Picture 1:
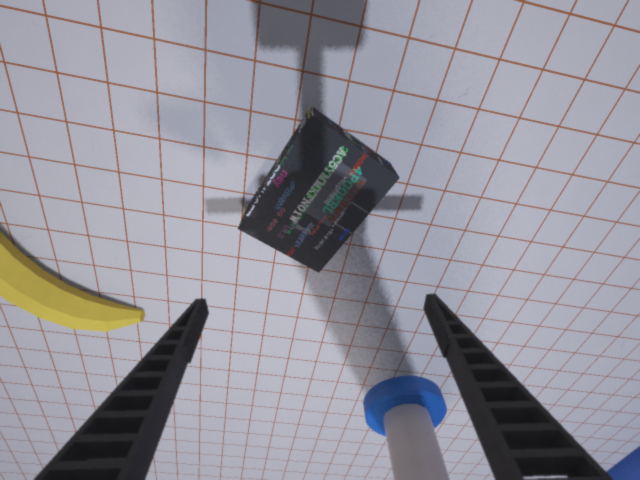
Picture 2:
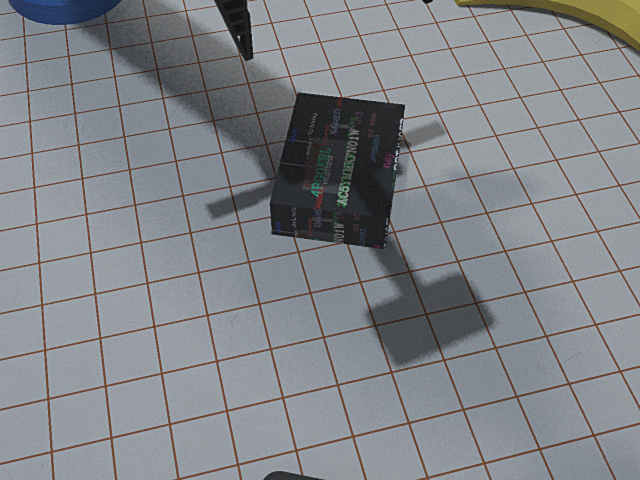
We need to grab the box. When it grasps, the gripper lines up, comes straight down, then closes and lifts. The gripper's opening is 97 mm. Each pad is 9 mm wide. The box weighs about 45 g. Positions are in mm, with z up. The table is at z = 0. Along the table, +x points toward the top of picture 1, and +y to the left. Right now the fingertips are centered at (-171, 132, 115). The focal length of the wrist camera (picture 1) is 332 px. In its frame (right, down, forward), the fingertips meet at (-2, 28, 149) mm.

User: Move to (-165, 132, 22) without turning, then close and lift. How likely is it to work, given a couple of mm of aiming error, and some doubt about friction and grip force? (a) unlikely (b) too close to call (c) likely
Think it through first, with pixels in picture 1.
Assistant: Open fingertips: (243, 204) and (386, 202)
Their height above the table: 22 mm
Way in: clear.
The fingers overlap it by 8 mm from their tips.
Width at the pads: 86 mm
Once gripped, the pads press on it about 30° from head-on.
Weight: about 45 g
Center of mass: (315, 195), 4 mm horizontally from the middle of where it's gripped
The pads can hold that.
Answer: c
